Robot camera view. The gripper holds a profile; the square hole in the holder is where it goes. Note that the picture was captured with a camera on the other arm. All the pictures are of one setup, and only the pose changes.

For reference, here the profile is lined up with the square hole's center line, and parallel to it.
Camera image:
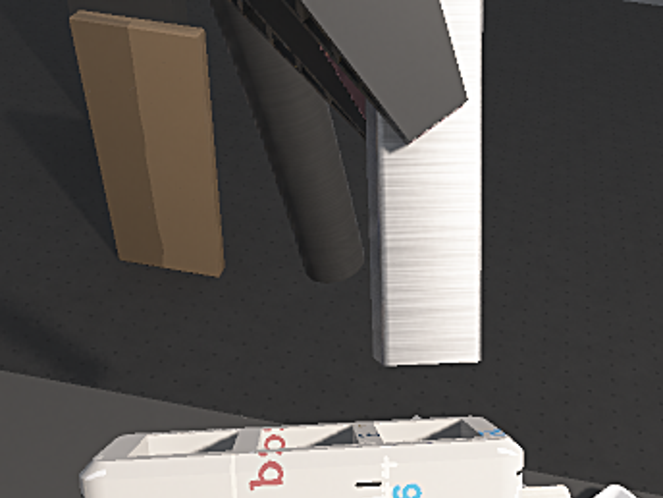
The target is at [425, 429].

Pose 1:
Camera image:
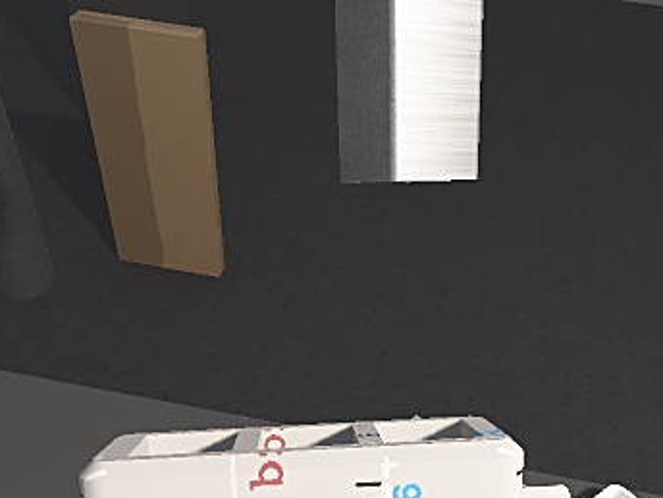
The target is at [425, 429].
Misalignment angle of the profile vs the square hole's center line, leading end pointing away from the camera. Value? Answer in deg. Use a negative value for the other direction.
6
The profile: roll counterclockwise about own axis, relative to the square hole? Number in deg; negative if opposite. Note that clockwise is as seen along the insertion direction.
26
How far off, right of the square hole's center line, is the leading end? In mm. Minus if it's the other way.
-2.1
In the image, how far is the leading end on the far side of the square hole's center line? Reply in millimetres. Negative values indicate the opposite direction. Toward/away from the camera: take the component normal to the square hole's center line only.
-2.8
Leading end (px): [407, 181]
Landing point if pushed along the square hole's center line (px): [412, 433]

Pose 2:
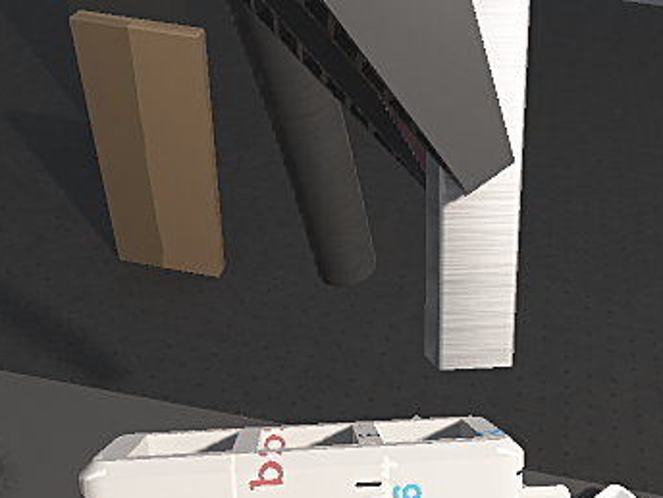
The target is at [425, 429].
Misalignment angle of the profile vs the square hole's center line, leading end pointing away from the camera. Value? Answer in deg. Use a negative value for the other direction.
7
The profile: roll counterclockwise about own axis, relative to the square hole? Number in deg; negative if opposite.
0
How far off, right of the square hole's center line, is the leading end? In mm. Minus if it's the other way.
7.6
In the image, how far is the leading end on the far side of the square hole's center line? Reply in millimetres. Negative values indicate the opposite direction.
33.4
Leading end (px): [467, 359]
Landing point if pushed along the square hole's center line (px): [467, 396]

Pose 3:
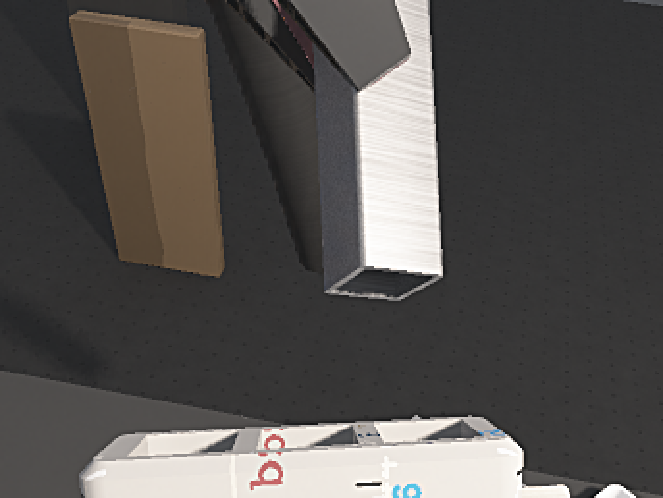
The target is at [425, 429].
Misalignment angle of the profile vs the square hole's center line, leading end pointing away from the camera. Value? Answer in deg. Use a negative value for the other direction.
-17
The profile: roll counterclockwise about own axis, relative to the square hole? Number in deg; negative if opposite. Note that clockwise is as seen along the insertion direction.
23
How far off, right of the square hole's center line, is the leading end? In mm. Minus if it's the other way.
-6.5
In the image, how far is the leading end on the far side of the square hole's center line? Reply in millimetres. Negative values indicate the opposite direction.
6.7
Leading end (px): [382, 284]
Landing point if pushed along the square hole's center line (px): [386, 423]

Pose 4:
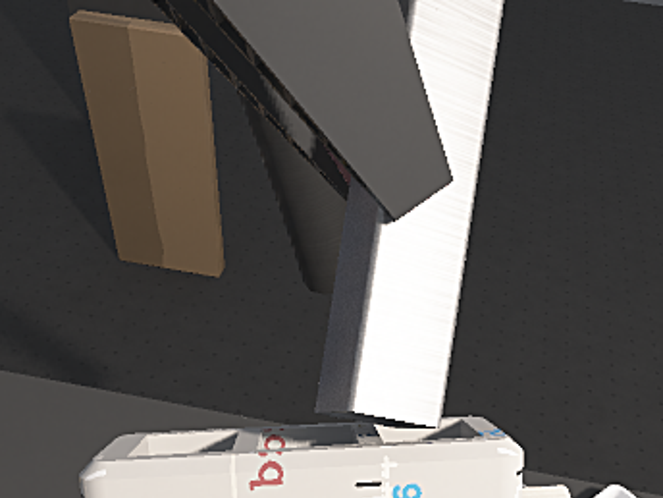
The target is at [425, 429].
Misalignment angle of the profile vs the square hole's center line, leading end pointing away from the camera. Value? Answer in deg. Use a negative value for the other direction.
-16
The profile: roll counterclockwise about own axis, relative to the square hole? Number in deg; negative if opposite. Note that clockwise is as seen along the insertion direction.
17
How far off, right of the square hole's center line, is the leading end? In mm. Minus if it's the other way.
-7.8
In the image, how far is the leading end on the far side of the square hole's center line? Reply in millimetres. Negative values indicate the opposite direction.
-8.0
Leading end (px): [375, 420]
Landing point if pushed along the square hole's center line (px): [376, 441]

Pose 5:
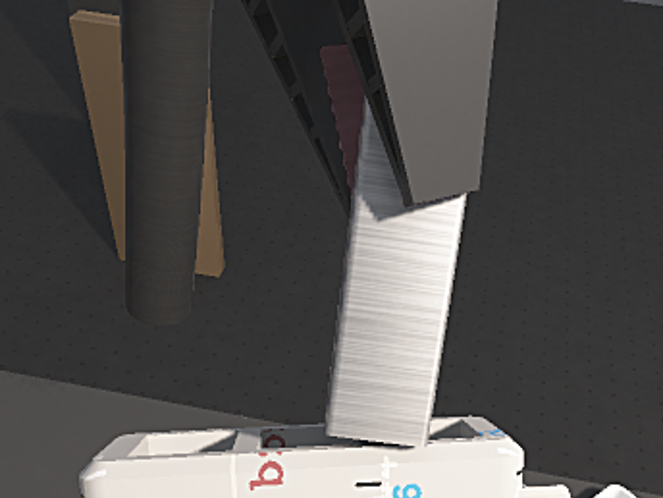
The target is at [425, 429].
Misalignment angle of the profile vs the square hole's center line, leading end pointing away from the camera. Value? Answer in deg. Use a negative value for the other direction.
-2
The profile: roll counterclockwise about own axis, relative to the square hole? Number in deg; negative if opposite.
-2
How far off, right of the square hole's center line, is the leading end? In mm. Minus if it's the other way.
-8.2
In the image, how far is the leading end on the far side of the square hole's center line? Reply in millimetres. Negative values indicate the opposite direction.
-7.5
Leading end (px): [373, 431]
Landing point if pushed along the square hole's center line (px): [373, 441]
